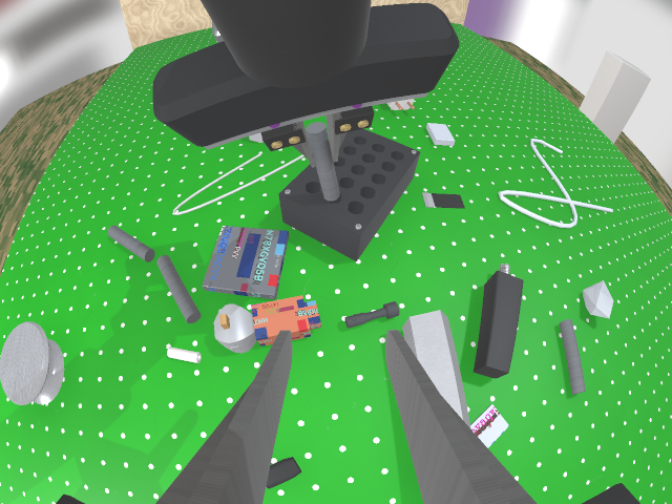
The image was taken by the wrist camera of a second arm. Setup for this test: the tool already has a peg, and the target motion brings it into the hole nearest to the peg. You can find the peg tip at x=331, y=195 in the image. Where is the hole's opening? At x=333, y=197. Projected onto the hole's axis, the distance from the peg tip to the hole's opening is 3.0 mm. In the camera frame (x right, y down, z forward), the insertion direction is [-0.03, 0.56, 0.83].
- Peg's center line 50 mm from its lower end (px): x=320, y=147
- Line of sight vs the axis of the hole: 44°
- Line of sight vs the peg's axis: 43°
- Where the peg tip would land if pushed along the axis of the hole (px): x=331, y=197
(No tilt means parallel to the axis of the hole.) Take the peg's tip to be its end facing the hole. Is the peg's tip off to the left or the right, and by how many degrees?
The right, 10°
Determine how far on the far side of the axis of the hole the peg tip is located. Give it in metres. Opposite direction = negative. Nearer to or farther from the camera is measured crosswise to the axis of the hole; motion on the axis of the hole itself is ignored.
-0.0007
